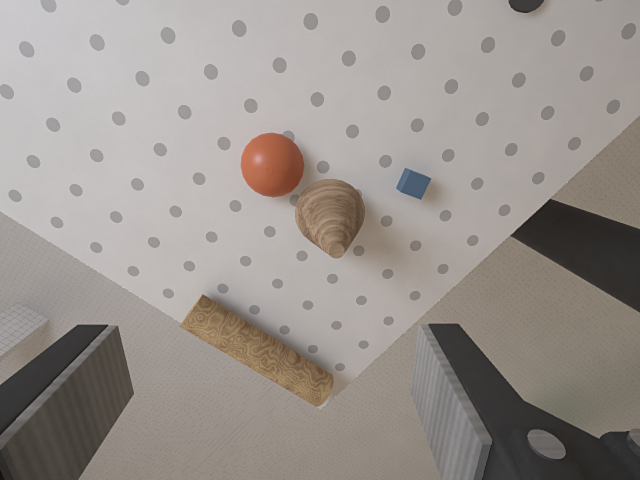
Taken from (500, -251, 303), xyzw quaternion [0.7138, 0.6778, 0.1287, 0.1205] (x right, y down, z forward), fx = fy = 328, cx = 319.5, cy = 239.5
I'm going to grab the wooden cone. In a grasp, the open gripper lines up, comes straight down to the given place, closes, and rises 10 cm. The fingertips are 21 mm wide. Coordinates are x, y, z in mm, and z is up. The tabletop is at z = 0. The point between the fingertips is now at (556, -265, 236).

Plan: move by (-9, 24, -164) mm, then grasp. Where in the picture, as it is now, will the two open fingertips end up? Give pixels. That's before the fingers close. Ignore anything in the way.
(280, 187) and (380, 187)

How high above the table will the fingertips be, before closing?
72 mm

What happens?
The fingers miss it, and close on air.

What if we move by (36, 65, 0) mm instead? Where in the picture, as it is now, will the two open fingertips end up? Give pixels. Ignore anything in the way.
(387, 450) and (630, 447)

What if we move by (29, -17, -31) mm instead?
(145, 368) and (338, 366)

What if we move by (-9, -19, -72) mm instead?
(166, 235) and (326, 235)

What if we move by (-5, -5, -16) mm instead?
(137, 309) and (383, 308)

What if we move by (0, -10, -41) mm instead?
(159, 284) and (355, 284)

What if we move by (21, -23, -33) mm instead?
(126, 347) and (321, 346)

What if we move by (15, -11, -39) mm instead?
(162, 322) and (352, 322)

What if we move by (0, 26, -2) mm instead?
(232, 349) and (510, 347)
